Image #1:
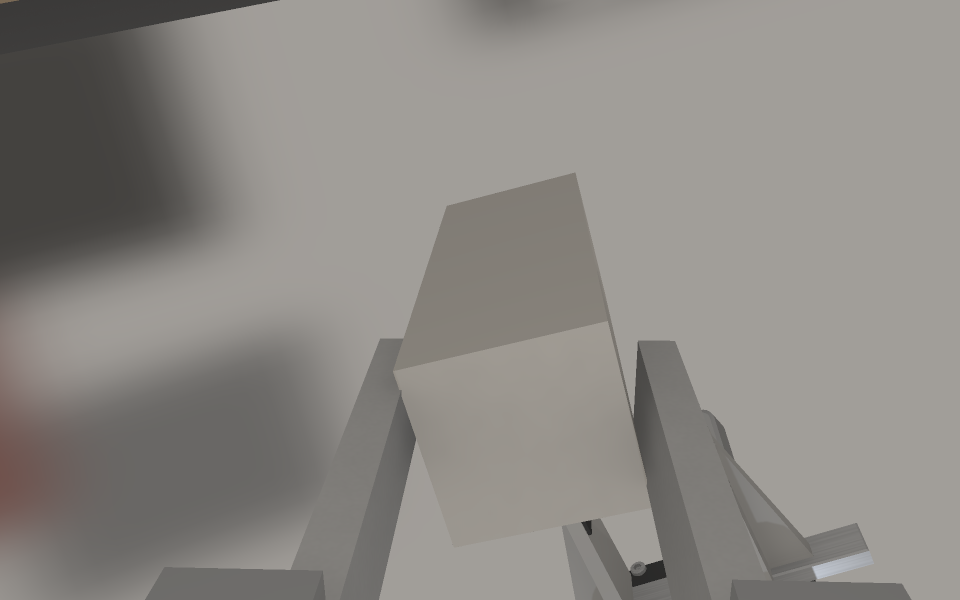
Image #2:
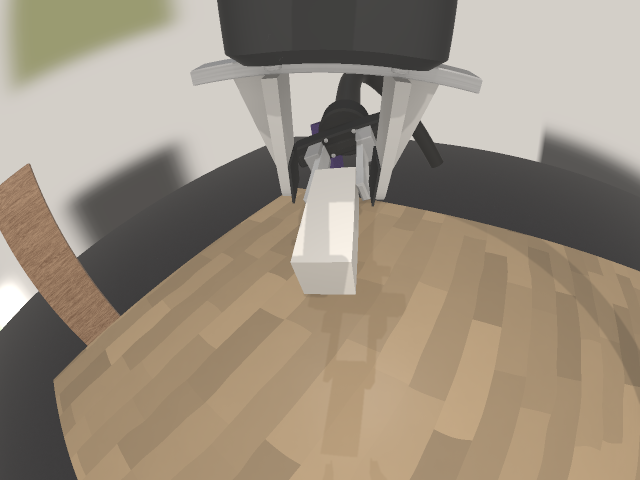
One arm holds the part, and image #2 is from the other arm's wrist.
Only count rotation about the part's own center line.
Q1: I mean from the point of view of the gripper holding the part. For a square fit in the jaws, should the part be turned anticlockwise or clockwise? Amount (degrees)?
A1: clockwise, 15°

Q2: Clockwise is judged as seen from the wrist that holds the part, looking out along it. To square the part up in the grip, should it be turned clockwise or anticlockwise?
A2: clockwise

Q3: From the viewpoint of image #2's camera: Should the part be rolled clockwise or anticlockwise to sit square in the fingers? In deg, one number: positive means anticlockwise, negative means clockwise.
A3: 15
